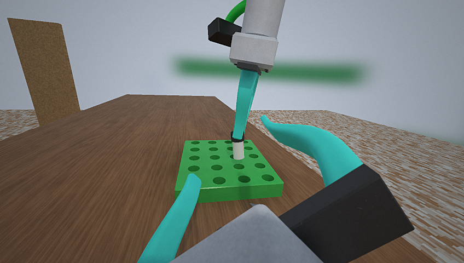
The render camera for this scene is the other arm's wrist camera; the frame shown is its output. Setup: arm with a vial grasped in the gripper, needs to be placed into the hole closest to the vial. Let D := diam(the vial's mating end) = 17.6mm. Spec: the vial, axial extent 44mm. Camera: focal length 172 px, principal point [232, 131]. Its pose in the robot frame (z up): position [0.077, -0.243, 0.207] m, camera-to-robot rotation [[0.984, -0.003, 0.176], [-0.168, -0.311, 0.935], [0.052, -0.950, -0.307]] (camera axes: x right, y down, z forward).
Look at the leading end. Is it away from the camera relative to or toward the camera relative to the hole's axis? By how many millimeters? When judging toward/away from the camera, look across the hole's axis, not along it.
Hard to tell from this view: probably between 5.0 mm toward and 9.0 mm away. I'd look again from closer, or from another side.
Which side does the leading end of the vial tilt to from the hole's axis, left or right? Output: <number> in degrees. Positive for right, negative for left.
7.0
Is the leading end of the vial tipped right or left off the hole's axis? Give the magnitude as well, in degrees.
right, 7.0°
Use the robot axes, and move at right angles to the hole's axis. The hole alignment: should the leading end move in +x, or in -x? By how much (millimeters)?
+x, 0.4 mm
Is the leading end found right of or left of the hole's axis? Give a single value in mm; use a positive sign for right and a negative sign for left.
-0.9
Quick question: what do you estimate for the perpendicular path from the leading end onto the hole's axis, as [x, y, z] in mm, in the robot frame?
[0.4, -2.3, 0.0]
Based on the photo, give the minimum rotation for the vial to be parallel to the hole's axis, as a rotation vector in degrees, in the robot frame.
[4, 6, 0]
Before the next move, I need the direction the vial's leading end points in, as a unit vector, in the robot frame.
[0.11, -0.08, -0.99]
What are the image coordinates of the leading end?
[238, 158]
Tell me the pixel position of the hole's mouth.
[238, 166]
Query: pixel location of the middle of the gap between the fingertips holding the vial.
[238, 136]
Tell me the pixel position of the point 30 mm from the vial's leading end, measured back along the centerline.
[237, 140]
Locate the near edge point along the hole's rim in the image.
[238, 169]
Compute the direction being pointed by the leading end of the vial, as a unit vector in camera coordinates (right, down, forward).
[0.07, 0.97, 0.25]
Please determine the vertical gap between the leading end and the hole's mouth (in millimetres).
14.3 mm
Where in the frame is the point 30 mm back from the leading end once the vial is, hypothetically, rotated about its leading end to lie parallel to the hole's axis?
[240, 140]
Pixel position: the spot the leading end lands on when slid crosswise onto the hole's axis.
[239, 158]
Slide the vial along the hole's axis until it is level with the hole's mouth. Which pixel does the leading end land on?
[238, 165]
